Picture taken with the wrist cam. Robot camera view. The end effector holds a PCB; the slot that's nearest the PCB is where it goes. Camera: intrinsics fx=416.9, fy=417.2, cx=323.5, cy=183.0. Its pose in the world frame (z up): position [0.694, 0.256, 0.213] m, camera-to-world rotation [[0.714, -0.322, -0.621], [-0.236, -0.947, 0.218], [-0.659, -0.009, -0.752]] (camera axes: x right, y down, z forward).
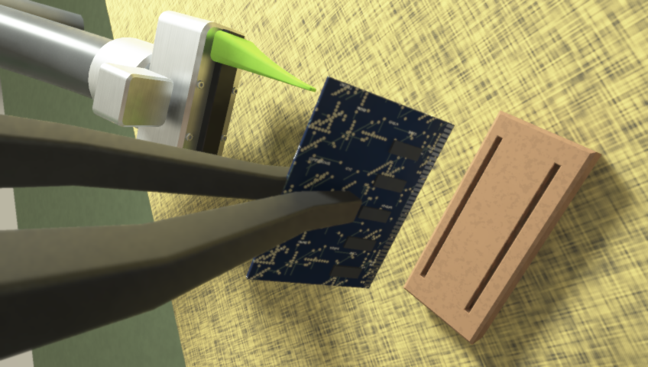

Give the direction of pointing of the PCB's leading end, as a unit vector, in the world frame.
[0.22, -0.26, -0.94]

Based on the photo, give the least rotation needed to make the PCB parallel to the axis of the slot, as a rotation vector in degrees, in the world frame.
[15, 13, 0]

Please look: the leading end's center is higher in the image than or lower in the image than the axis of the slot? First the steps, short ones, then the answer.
Leading end at x=408, y=211, slot at x=458, y=211
Gap along the axis ≈ 44.3 mm
Pushed straight in, it lands at x=453, y=207
Its miss has a component of 3.9 px toward the top of the picture
Scale that way ≈ 2.04 px/mm
Offset = 3.9 / 2.04 = 1.9 mm
Final answer: higher

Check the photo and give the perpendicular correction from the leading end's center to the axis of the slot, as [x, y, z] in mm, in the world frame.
[1.9, -2.3, 0.0]

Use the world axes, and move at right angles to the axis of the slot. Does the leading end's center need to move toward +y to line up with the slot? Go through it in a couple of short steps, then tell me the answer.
Move toward the bottom of the picture ≈ 1.9 mm, along [-0.20, -0.98, 0.00]
Move away from the viewer ≈ -2.3 mm, along [-0.98, 0.20, 0.00]
y: 1.9 × -0.98 + -2.3 × 0.2 = -2.3 mm
Final answer: no

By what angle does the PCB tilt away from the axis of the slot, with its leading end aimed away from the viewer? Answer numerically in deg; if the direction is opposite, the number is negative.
-16

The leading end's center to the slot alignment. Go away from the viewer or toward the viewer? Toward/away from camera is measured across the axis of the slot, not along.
toward

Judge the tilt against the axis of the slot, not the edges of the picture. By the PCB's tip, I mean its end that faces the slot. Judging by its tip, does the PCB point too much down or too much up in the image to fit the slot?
down

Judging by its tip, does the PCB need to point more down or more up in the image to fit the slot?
up

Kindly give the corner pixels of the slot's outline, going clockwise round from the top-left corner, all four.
x=496, y=137, x=501, y=140, x=424, y=277, x=420, y=274

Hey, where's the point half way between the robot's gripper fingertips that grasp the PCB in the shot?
x=334, y=195

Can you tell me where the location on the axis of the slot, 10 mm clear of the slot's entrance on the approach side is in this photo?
x=449, y=212

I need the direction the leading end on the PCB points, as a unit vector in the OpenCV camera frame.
[0.84, 0.19, 0.51]

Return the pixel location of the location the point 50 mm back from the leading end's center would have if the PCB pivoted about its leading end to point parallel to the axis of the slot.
x=330, y=218

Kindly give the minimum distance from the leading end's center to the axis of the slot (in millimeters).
3.0 mm
